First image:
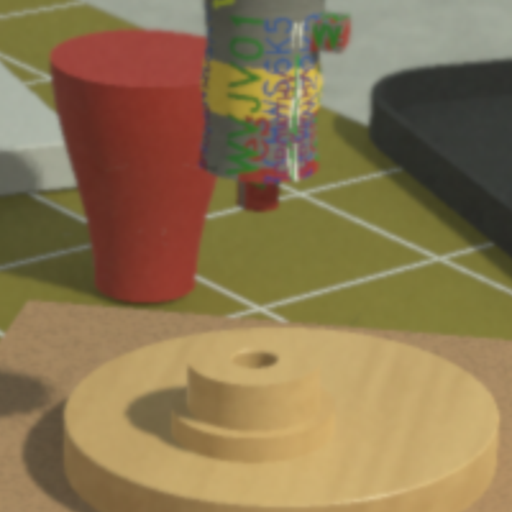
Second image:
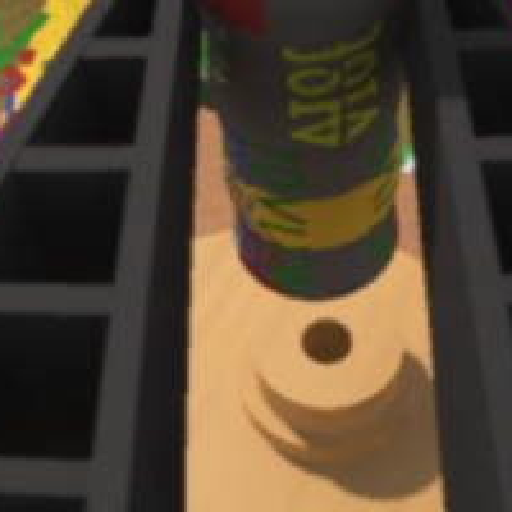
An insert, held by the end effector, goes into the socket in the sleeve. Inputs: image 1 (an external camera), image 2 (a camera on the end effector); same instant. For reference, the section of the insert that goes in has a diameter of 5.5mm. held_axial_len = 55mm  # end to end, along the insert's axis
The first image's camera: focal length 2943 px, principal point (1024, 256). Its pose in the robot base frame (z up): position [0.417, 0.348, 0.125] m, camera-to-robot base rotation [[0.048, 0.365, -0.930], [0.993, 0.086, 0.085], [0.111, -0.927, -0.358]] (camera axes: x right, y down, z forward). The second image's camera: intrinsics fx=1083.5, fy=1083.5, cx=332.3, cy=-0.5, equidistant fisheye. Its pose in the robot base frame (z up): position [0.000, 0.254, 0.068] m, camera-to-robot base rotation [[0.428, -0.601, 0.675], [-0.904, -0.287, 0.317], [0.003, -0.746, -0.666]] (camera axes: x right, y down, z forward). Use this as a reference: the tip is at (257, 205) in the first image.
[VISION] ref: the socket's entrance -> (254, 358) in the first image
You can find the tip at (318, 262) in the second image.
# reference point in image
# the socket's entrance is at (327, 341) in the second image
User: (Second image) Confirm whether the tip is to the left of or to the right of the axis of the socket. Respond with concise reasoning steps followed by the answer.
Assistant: Tip at (318, 262), socket at (327, 341)
Gap along the axis ≈ 20.4 mm
Pushed straight in, it lands at (319, 364)
Its miss has a component of 7.9 px to the left
Scale that way ≈ 9.0 px/mm
Offset = 7.9 / 9.0 = 0.9 mm
So: left
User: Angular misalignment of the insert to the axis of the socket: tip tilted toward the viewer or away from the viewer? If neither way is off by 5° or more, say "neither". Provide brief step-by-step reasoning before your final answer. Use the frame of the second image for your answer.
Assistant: If it were straight, the insert would be seen about 34° from end-on
It's seen about 32° from end-on
Its back end leans 34 - 32 = 2° toward the viewer, so its tip points away from the viewer
So: neither
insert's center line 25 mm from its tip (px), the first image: (263, 20)
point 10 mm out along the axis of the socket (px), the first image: (255, 288)
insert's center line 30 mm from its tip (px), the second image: (304, 48)
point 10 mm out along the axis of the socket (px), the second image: (327, 293)
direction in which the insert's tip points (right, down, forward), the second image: [0.02, 0.71, 0.70]
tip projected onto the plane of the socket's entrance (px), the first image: (254, 348)
